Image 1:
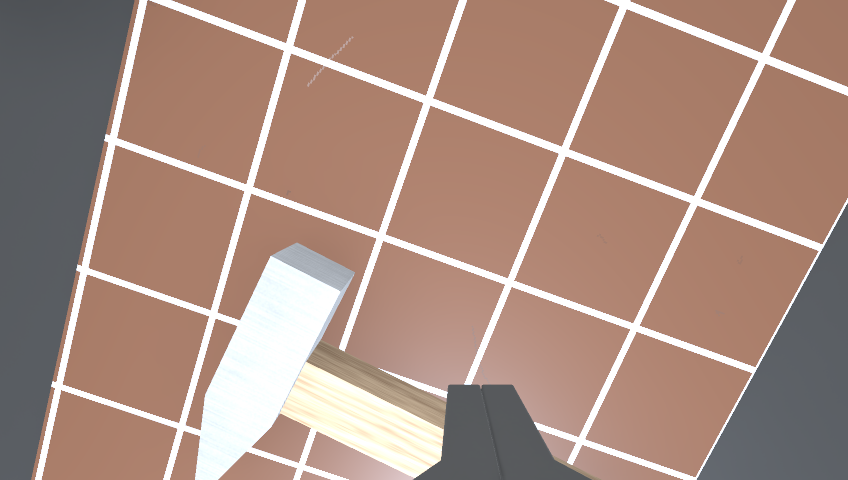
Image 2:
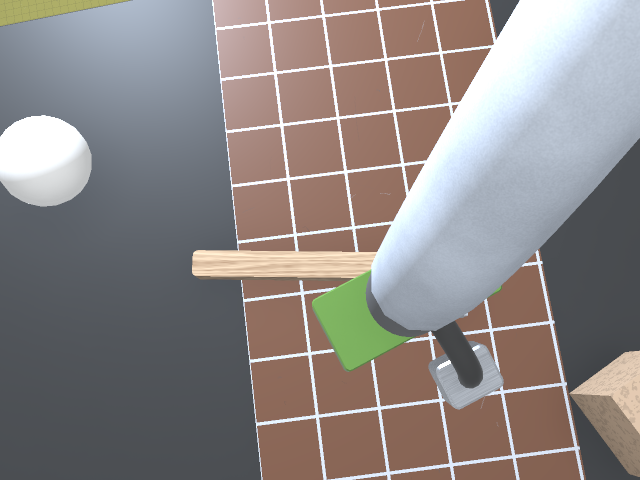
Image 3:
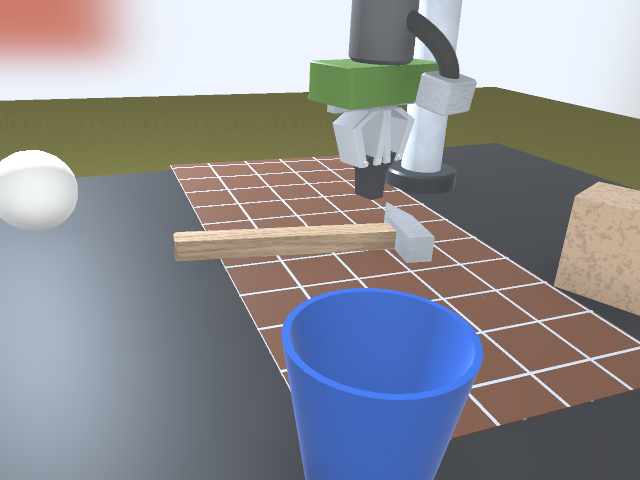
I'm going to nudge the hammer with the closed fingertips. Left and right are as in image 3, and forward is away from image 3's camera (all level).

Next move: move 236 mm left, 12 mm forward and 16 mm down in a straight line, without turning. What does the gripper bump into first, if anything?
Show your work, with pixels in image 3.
Path of the gripper's tip: (368, 195) to (88, 195)
Height above the table: 66 mm to 50 mm
Nothing is in the way.
Answer: Nothing
